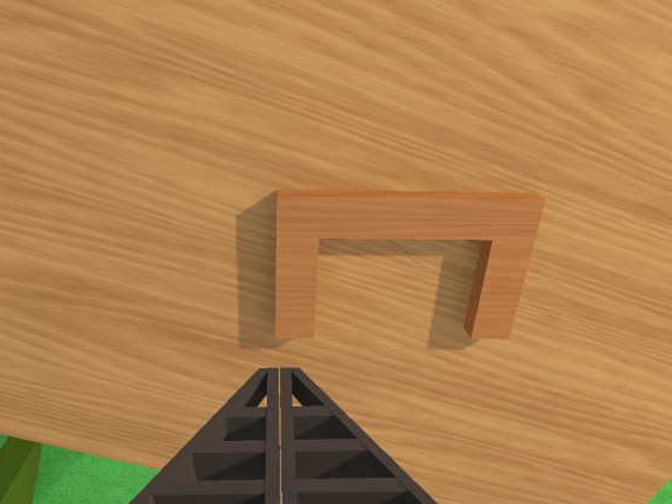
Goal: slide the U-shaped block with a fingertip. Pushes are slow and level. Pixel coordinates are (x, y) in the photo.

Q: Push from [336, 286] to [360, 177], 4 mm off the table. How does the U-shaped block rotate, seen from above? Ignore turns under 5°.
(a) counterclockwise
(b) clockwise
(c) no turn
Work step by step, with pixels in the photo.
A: In the photo, it goes mostly up.
The center of mass is at [401, 250].
The push's line passes left of the center of mass.
Pushing up, left of the center of mass, turns it clockwise.
Answer: b
